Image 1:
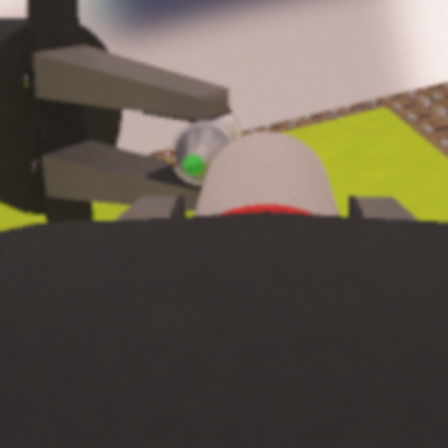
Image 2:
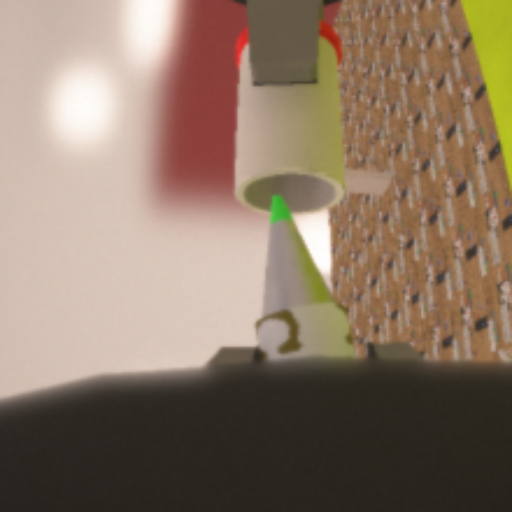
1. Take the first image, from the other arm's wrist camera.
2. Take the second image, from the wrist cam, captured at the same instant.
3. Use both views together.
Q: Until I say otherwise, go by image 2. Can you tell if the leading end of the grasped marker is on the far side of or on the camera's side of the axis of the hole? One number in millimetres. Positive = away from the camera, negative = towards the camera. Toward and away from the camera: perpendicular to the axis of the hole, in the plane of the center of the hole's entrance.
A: -18.5

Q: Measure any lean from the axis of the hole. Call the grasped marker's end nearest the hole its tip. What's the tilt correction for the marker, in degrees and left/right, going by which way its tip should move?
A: 10° right

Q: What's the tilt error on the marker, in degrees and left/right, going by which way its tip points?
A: 10° left
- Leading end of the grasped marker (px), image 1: (190, 169)
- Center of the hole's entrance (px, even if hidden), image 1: (266, 191)
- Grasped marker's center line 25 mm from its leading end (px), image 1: (200, 155)
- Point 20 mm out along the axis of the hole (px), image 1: (266, 163)
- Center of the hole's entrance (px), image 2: (290, 195)
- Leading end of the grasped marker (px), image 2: (276, 196)
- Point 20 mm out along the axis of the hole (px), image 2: (291, 270)
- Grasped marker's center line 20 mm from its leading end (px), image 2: (293, 284)
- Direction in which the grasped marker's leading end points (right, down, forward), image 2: [-0.20, -0.93, 0.31]
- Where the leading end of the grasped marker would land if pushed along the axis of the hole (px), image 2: (276, 160)
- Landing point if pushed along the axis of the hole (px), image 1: (185, 182)

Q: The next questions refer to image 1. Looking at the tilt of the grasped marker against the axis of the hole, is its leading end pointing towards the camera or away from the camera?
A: Towards

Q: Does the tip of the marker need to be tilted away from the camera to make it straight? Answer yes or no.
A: yes
